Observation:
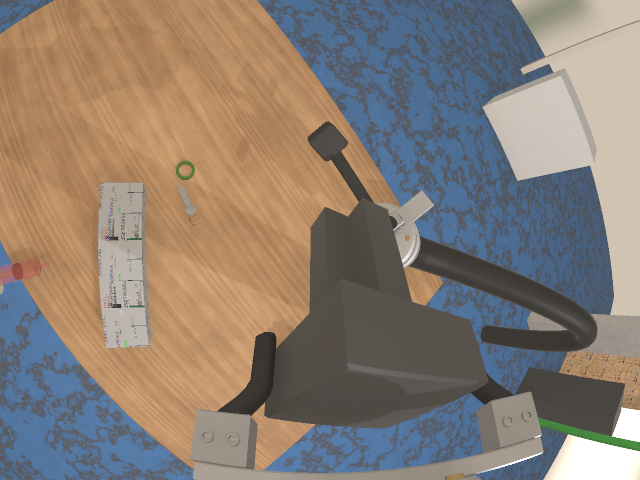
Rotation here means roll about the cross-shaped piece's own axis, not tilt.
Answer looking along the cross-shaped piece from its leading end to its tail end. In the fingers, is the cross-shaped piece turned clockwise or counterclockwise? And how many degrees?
Counterclockwise, 28°
